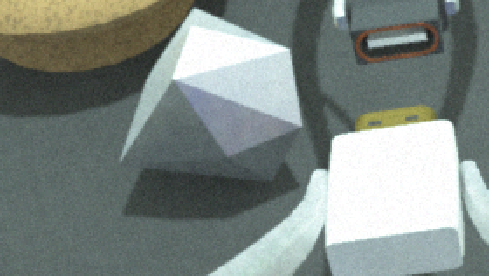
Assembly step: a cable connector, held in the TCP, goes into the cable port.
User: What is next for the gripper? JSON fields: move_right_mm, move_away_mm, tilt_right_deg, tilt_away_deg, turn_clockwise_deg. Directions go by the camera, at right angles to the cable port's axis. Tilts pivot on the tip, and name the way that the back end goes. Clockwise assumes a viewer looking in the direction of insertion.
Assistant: {"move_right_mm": 0.3, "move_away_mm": -0.2, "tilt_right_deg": 0, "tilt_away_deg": 0, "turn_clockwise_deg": 0}
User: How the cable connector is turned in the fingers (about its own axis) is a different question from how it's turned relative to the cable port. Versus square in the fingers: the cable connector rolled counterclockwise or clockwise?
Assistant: Counterclockwise
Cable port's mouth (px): [397, 42]
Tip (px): [395, 120]
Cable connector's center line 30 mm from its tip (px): [395, 240]
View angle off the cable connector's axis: 40°
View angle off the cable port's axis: 35°
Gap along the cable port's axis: 26 mm
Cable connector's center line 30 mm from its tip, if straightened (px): [395, 240]
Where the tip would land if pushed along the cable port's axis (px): [395, 43]
